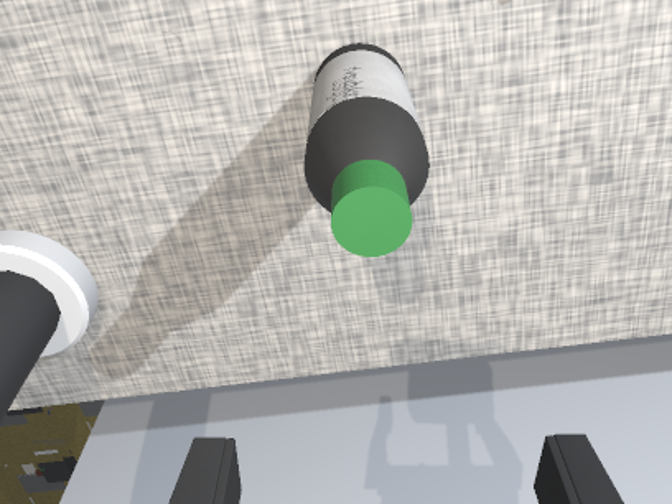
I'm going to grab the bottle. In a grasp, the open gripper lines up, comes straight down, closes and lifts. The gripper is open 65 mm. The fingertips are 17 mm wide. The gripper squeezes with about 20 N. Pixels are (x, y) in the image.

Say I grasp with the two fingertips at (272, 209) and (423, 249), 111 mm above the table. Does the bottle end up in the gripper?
No
